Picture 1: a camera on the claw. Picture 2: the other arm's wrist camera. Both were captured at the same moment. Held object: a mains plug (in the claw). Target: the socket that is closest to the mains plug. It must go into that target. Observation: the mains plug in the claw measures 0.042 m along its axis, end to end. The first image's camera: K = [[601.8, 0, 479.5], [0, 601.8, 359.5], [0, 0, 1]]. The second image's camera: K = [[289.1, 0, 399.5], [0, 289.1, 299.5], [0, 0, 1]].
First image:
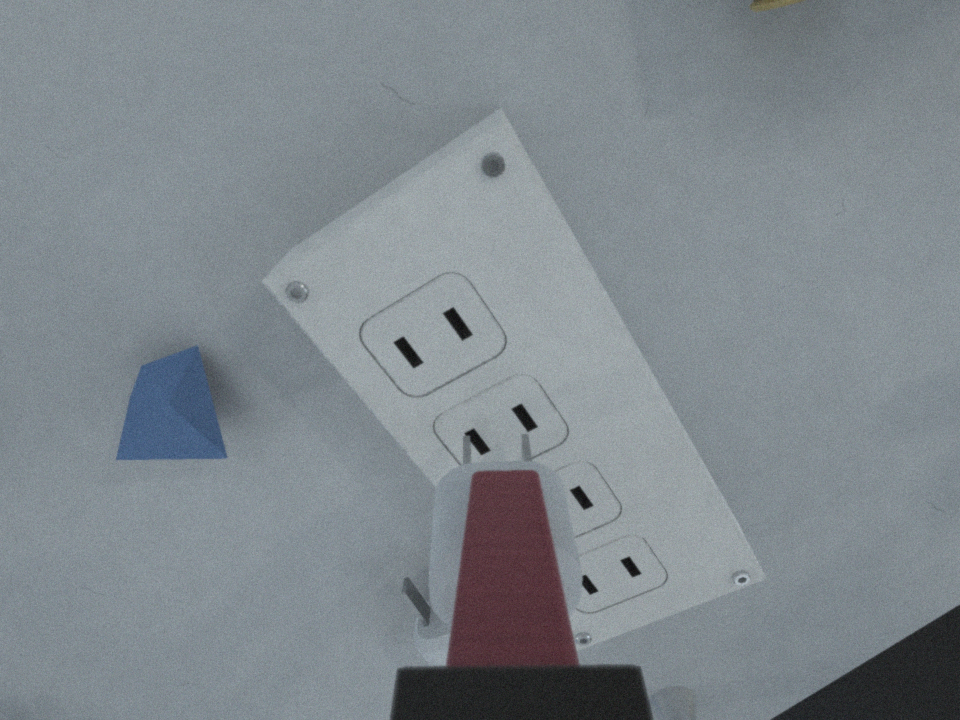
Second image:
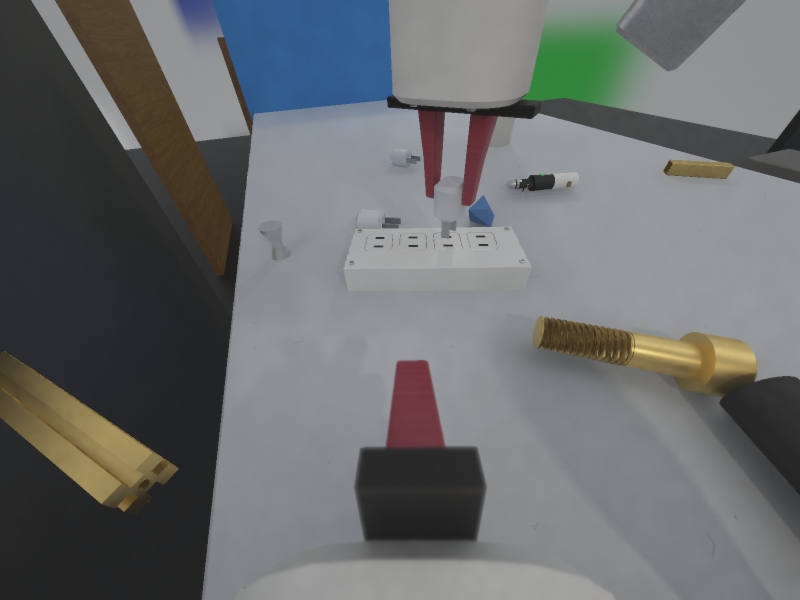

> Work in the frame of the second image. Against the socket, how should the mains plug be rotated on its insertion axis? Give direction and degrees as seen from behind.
Anticlockwise 30°

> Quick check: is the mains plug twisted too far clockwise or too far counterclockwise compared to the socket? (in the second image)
clockwise

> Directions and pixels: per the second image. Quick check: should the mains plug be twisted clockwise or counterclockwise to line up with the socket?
counterclockwise

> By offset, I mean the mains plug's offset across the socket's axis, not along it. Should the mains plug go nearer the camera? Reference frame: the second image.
Yes

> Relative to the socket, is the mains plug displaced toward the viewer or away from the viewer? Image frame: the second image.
Away from the viewer

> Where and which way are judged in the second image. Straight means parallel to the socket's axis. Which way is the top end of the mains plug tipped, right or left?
It's tipped left.

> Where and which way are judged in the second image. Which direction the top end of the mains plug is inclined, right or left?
It is inclined to the left.
